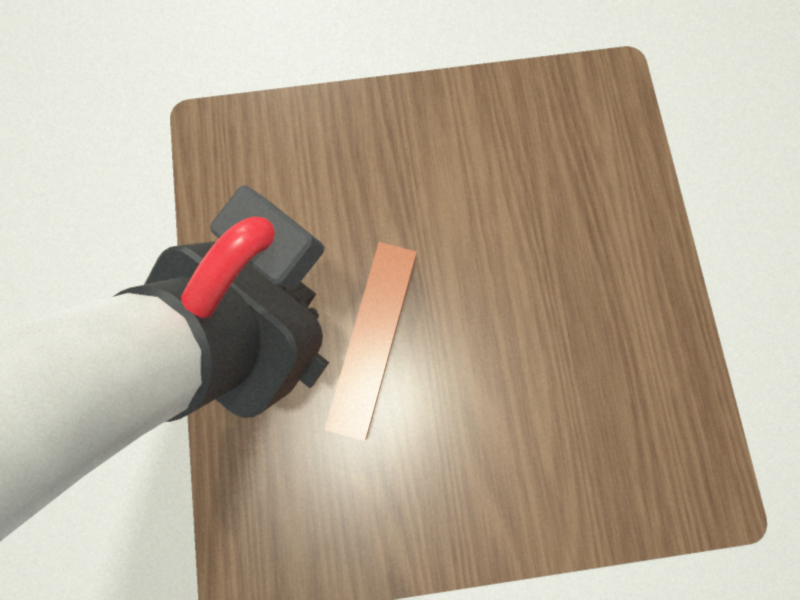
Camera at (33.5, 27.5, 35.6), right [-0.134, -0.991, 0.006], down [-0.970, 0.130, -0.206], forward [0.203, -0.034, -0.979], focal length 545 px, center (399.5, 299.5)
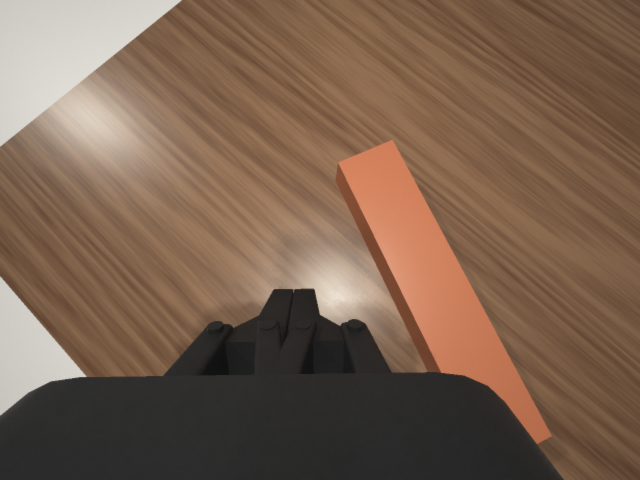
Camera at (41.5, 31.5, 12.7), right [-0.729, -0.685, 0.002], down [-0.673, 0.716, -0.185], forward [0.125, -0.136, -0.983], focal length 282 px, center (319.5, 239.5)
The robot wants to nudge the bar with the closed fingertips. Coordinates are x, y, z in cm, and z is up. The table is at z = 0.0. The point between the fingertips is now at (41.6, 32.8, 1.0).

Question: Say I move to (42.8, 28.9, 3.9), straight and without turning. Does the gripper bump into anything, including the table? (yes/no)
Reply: no

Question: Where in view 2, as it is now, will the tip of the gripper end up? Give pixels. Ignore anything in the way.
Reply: (345, 206)
